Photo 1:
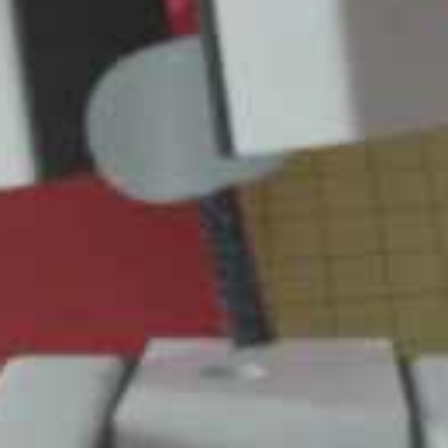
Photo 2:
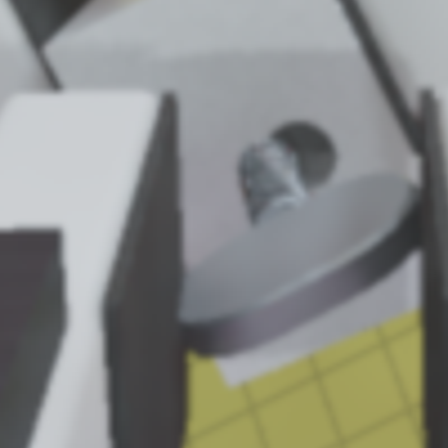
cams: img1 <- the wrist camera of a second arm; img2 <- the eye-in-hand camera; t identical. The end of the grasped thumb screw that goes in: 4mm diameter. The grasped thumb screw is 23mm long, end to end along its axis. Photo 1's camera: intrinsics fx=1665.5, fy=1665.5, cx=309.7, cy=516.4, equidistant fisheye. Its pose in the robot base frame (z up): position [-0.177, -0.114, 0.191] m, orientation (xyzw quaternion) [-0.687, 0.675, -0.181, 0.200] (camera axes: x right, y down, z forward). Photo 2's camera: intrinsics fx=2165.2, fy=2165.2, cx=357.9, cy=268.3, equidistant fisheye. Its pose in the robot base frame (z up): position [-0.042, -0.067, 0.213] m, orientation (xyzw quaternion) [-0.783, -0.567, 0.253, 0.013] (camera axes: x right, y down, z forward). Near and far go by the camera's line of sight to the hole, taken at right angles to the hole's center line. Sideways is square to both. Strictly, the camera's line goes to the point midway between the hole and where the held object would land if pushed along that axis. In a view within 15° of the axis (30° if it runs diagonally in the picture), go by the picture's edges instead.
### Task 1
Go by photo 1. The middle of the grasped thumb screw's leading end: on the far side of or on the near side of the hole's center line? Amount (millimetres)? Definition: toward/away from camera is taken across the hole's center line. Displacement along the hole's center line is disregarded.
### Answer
0.7 mm to the near side

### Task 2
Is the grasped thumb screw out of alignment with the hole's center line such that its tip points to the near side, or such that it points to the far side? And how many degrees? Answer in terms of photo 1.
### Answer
8 deg to the near side

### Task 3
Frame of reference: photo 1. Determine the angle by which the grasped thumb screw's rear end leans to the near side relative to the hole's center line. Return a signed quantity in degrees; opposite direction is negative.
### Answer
-8

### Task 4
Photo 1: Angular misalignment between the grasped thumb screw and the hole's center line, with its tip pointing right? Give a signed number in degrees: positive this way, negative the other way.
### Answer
14

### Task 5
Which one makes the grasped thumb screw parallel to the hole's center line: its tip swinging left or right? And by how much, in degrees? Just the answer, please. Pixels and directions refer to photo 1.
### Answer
14 deg left
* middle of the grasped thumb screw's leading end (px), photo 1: (255, 349)
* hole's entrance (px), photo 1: (229, 371)
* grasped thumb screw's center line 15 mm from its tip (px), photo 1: (203, 144)
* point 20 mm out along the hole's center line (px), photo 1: (227, 91)
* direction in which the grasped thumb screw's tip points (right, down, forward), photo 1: [0.24, 0.96, 0.16]
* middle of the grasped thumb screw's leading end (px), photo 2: (266, 167)
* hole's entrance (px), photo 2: (300, 156)
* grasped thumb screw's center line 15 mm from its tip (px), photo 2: (293, 249)
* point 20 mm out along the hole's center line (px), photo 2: (244, 267)
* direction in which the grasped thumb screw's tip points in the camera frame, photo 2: [-0.14, -0.36, 0.92]
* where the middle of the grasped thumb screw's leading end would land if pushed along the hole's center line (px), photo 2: (270, 159)
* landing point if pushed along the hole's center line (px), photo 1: (255, 373)
